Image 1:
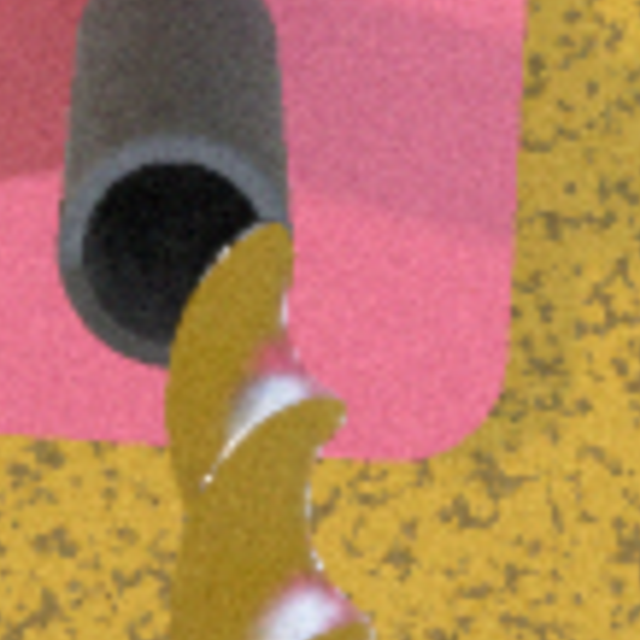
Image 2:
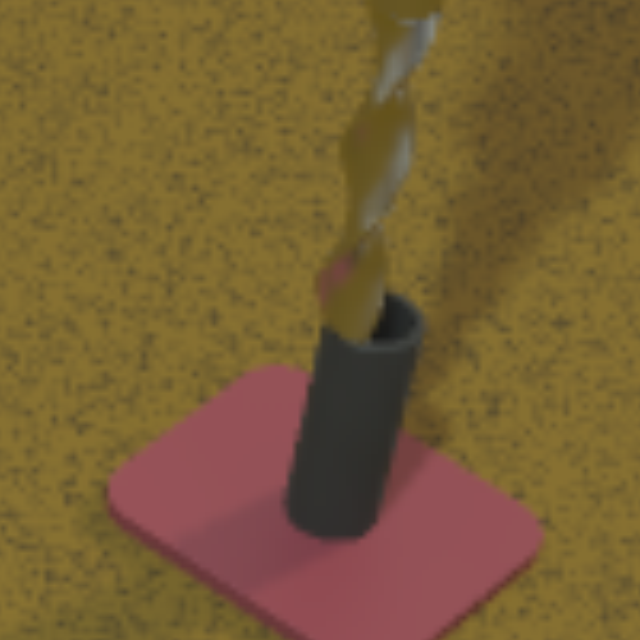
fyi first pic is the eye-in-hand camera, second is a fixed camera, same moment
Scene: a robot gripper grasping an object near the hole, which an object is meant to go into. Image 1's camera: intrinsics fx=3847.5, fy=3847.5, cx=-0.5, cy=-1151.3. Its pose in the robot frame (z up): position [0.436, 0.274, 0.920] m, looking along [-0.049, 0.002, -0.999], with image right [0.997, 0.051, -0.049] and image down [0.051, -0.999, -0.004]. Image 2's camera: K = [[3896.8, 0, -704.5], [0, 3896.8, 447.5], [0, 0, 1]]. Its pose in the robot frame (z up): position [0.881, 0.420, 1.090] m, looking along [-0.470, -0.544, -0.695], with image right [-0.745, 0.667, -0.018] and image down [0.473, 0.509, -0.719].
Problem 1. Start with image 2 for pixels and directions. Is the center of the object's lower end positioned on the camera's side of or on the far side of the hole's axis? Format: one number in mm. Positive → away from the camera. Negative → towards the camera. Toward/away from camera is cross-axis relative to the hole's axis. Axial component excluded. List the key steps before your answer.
Image 2: leading end at (343, 322), hole at (375, 317)
Image 1: leading end at (248, 300), hole at (174, 252)
Let g be the gap along the axis, d the offset away from image 2's camera, and s the offset to the right in image 2
s ≈ -4.9 mm
In image 2 it looks -1.9 mm out along the axis: 0.76 g + 0.65 d = -1.9
In image 1 it looks 5.0 mm across the axis (right is positive): -0.9 d - 0.45 s = 5.0
Solving: g = 0.2 mm, d = -3.1 mm
=> -3.1
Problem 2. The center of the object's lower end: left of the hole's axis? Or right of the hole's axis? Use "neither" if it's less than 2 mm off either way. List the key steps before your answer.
Leading end at (343, 322), hole at (375, 317)
Gap along the axis ≈ 0.2 mm
Pushed straight in, it lands at (342, 323)
Its miss has a component of 30.7 px left
Scale that way ≈ 6.32 px/mm
Offset = 30.7 / 6.32 = 4.9 mm
=> left
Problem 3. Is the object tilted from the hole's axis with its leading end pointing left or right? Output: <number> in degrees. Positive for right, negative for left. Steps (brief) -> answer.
Leading end at (343, 322)
50 mm back along its center line: (389, 81)
If it were straight, that would be at (397, 82)
The difference has a component of 8.4 px left
At about 6.68 px/mm, that's 8.4 / 6.68 = 1.3 mm
Its back end leans asin(1.3 / 50) = 1° that way, so its leading end points right
=> 1
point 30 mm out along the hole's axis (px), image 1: (173, 433)
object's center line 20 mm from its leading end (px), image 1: (257, 426)
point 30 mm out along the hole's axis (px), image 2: (408, 176)
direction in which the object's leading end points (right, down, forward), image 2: [0.04, 0.72, 0.69]
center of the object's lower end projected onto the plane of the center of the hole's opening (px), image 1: (248, 298)
